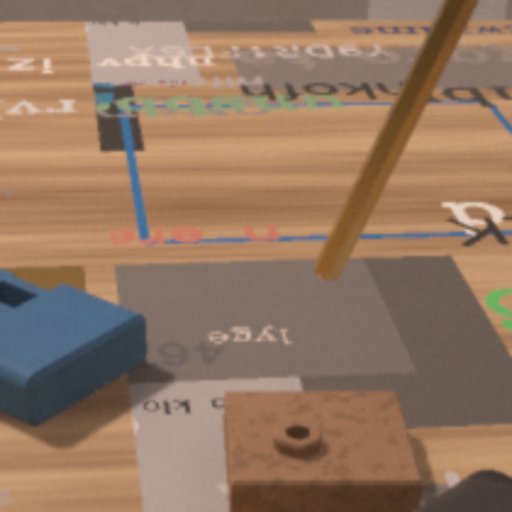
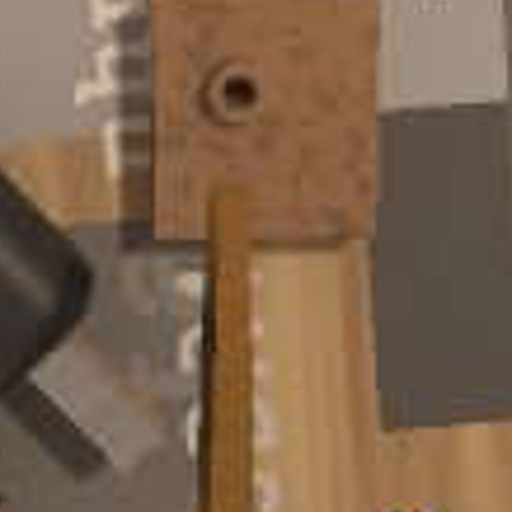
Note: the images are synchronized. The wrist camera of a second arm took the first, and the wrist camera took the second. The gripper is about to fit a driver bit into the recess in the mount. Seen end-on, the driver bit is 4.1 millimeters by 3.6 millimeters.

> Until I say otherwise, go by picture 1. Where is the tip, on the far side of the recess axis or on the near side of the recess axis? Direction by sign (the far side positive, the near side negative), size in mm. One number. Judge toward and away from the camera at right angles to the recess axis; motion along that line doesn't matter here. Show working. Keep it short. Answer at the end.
Picture 1: tip at (325, 273), recess at (298, 432)
Picture 2: tip at (229, 192), recess at (238, 93)
Let g be the gap along the axis, d the offset away from picture 1's camera, and s the offset to the right in picture 1
s ≈ 2.2 mm
In picture 1 it looks 22.3 mm out along the axis: 0.84 g + 0.55 d = 22.3
In picture 2 it looks -1.8 mm across the axis (right is positive): 0.97 d - 0.23 s = -1.8
Solving: g = 27.4 mm, d = -1.3 mm
Answer: -1.3
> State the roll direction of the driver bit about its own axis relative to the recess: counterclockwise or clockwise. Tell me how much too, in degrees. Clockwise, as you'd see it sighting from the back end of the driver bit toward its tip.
Unclear from this view: somewhere between 20° clockwise and 10° counterclockwise. A closer look or another angle would help.
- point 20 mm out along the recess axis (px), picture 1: (306, 316)
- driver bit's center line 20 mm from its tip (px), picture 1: (388, 146)
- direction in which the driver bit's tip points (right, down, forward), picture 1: [-0.38, 0.73, 0.57]
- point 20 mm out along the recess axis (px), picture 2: (244, 147)
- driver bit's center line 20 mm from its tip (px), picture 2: (226, 353)
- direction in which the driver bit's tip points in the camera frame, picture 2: [0.01, -0.46, 0.89]
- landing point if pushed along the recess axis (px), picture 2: (224, 110)
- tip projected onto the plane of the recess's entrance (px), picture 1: (312, 438)
